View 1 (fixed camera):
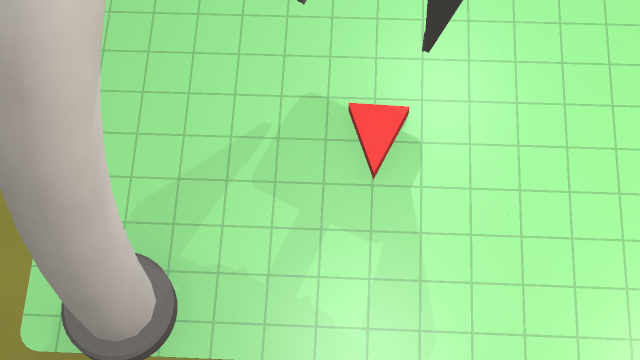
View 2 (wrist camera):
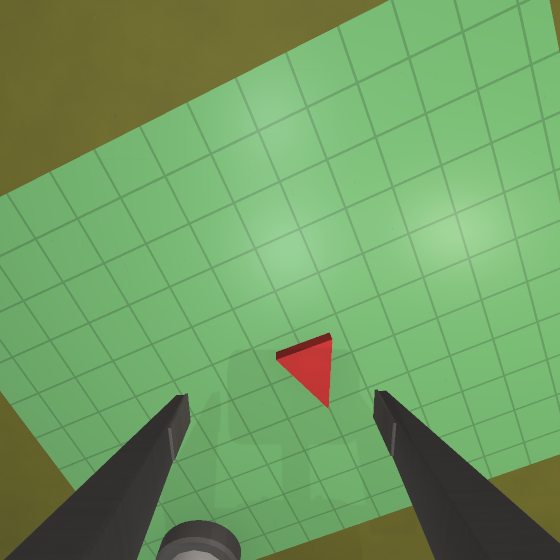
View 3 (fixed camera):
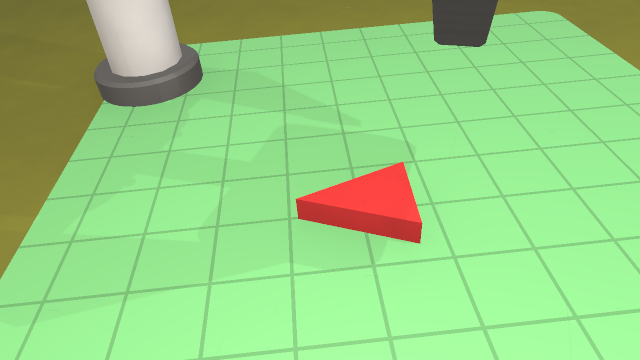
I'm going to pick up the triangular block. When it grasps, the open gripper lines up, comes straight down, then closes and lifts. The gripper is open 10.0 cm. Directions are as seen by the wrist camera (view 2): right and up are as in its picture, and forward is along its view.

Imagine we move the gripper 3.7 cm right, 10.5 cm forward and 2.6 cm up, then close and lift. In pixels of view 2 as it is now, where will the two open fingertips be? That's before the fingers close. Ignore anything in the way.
[266, 327] and [378, 325]

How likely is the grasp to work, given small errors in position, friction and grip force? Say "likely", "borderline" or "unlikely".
borderline
